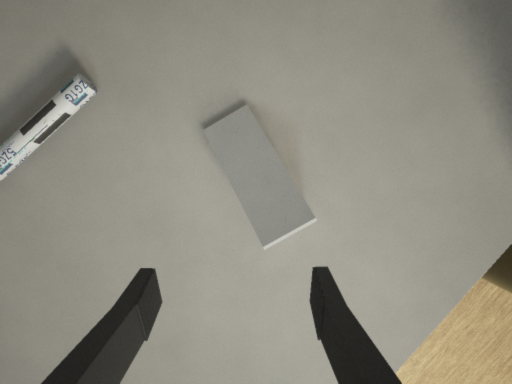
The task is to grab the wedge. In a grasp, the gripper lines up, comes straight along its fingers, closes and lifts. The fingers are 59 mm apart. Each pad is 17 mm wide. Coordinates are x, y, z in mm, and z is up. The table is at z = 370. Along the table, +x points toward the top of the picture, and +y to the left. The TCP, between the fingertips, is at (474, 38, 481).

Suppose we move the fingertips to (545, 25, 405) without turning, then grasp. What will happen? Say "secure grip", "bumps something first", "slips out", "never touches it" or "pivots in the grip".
never touches it
